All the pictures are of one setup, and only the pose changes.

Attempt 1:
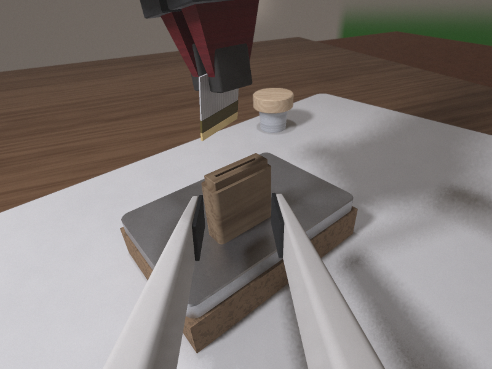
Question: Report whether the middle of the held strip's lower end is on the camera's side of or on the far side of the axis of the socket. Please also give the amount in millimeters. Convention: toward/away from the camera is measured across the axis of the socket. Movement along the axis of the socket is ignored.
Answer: Camera's side, 4 mm

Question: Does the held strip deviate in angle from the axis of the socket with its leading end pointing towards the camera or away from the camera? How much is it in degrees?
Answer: Away, 8°

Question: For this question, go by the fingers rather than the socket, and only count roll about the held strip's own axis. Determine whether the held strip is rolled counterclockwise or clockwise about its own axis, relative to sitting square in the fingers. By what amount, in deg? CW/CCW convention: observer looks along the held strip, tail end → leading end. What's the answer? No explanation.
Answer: Counterclockwise, 16°

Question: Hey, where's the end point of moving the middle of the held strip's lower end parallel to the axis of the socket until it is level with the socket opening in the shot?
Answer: [224, 171]

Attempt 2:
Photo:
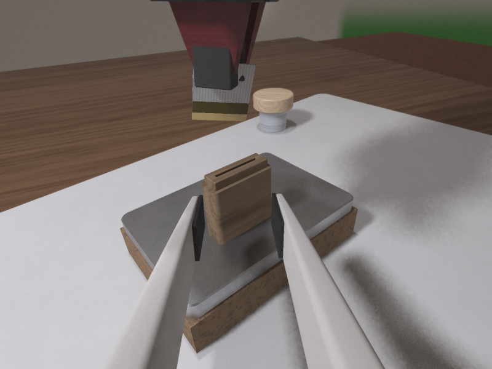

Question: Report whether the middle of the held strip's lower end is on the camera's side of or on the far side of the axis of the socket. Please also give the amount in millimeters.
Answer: Far side, 3 mm

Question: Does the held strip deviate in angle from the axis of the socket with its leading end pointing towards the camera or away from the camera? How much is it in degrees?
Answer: Away, 14°

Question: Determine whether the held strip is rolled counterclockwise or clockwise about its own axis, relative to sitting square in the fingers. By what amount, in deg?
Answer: Counterclockwise, 29°

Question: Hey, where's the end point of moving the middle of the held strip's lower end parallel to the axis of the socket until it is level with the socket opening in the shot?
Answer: [223, 165]

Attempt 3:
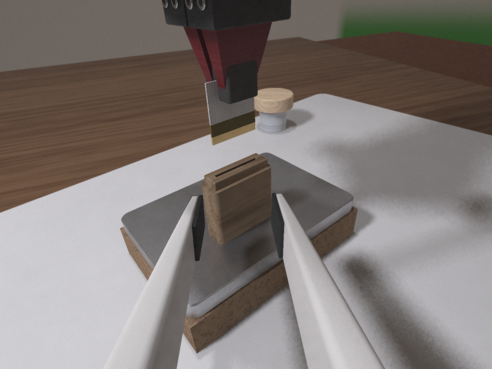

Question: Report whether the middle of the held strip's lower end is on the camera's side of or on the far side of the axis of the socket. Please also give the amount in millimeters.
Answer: 0 mm

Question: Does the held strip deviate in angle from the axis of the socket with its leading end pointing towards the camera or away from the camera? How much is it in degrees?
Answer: 0°

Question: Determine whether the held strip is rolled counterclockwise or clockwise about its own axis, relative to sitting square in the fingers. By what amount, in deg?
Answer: 0°

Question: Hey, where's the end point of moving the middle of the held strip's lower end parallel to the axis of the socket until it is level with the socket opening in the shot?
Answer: [236, 166]

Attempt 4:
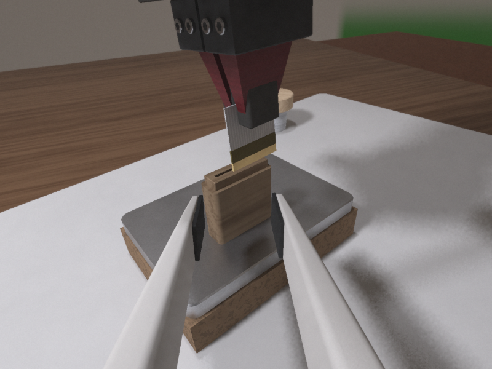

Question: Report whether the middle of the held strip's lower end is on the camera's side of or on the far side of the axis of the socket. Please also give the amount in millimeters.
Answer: Camera's side, 14 mm

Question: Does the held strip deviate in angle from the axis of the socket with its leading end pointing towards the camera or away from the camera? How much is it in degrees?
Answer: Towards, 1°

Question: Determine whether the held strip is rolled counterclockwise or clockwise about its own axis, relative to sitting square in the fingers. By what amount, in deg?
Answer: 0°

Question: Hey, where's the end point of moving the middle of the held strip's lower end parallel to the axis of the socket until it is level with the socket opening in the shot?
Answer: [256, 180]

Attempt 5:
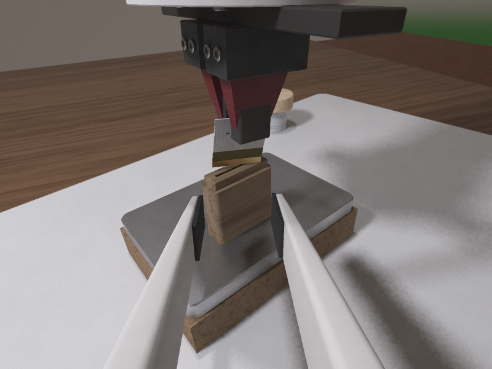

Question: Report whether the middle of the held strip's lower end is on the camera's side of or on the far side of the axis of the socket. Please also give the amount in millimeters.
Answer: 0 mm

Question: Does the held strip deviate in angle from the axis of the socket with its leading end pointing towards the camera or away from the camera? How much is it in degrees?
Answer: Away, 13°

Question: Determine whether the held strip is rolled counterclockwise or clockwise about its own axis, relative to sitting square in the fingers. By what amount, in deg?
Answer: Clockwise, 14°

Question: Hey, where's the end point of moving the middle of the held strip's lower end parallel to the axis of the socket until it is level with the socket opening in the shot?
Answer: [236, 166]

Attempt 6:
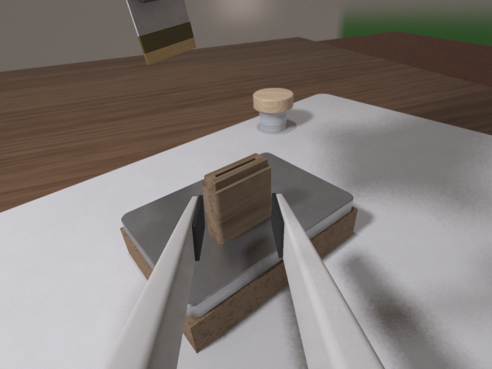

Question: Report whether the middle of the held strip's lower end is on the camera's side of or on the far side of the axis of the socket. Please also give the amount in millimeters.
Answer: Camera's side, 3 mm

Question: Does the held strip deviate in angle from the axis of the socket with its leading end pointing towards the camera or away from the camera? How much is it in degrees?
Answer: Towards, 1°

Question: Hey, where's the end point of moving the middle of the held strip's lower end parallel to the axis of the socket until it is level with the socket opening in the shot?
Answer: [193, 174]

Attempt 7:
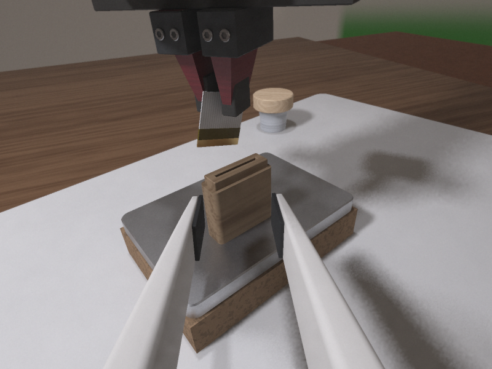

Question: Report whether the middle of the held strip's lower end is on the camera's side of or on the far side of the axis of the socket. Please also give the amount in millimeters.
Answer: Far side, 14 mm

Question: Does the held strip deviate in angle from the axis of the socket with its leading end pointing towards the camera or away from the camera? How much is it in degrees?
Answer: Towards, 7°

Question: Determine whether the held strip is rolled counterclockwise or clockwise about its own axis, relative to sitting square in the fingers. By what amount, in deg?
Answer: Clockwise, 25°

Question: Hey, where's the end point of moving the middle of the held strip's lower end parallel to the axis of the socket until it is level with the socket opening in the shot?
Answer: [219, 155]

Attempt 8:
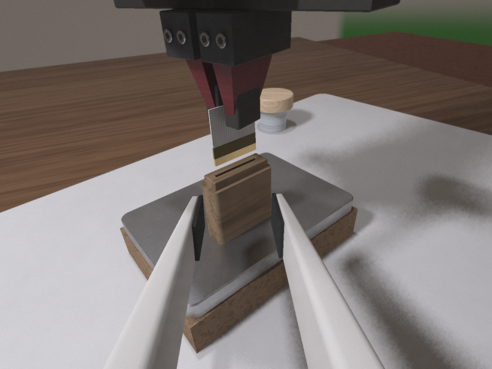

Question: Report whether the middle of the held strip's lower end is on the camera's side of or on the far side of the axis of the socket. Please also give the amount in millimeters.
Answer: 0 mm

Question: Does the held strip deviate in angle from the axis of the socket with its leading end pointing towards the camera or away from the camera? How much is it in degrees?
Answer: 0°

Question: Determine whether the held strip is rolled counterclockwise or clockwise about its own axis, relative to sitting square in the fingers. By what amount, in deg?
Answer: Clockwise, 11°

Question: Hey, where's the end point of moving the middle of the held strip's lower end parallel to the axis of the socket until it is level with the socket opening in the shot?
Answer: [236, 166]
